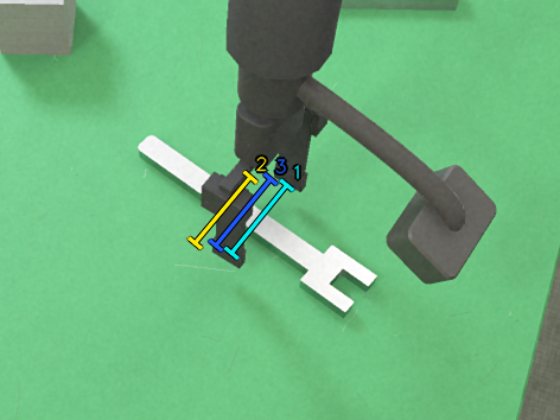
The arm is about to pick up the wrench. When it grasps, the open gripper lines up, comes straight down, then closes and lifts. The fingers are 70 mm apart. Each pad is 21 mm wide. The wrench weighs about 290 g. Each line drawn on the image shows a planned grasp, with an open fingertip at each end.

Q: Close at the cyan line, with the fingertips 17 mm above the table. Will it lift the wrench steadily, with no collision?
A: No.
